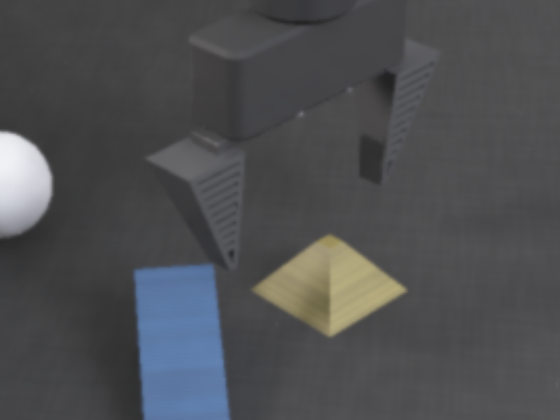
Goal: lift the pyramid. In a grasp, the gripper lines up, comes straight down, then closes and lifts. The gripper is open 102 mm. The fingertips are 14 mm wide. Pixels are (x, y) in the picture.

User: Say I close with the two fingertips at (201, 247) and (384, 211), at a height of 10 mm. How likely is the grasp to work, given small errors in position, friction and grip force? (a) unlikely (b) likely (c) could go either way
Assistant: a
